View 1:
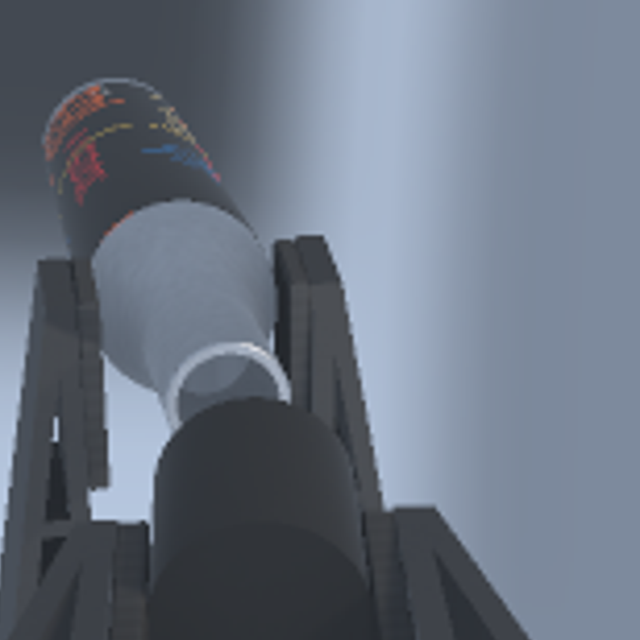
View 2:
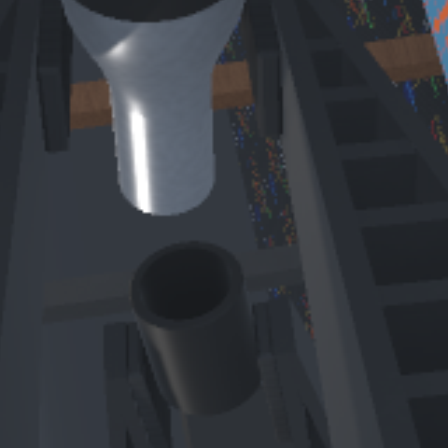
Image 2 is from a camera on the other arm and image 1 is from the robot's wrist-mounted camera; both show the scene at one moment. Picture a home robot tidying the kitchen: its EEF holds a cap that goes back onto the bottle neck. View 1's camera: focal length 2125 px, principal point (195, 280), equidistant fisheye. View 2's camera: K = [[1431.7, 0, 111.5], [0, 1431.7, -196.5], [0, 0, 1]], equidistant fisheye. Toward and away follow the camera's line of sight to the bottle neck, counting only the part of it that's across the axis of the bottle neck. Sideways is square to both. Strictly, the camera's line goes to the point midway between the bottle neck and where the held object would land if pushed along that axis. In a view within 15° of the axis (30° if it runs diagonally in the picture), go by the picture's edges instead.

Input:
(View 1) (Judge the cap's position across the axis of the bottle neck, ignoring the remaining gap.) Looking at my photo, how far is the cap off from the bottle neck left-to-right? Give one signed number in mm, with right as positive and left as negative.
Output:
-0.9 mm

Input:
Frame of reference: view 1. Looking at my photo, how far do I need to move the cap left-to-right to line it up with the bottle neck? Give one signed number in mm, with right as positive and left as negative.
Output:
+0.9 mm

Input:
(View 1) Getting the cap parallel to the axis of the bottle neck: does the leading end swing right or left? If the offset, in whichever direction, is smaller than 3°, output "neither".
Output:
Left

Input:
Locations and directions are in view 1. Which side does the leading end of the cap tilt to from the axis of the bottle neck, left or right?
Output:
Right

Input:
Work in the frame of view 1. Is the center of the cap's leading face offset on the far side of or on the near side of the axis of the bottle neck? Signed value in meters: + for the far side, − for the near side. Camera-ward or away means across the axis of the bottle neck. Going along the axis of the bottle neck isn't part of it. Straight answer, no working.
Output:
-0.0022

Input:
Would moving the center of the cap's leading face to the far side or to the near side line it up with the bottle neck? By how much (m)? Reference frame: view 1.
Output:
Far side, 0.0022 m

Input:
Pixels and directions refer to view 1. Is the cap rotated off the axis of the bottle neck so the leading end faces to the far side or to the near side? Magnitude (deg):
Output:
Near side, 2°

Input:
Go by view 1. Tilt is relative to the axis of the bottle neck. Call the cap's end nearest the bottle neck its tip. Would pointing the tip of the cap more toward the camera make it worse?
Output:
Yes
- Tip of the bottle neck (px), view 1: (228, 403)
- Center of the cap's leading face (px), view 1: (253, 486)
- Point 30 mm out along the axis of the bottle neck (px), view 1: (282, 523)
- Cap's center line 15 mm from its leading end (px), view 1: (258, 576)
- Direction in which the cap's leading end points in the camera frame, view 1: [0.00, -0.36, 0.93]
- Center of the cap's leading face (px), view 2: (185, 283)
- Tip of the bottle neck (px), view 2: (166, 179)
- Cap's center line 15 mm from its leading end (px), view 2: (203, 345)
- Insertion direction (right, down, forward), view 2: [-0.07, -0.81, -0.59]
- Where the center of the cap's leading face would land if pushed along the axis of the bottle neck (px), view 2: (178, 167)
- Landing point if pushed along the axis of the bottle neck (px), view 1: (210, 386)

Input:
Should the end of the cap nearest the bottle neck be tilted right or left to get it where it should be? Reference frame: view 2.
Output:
right

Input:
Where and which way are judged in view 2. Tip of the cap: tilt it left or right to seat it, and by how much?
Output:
Right by 8°

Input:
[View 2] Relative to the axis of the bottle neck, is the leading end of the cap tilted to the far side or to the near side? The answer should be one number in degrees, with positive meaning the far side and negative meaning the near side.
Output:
5
